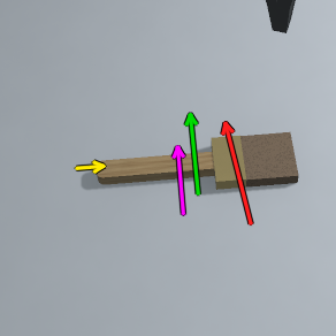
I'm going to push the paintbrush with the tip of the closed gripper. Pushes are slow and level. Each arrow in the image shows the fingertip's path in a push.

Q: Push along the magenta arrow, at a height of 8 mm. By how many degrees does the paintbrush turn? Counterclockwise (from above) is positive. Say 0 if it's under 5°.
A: -25
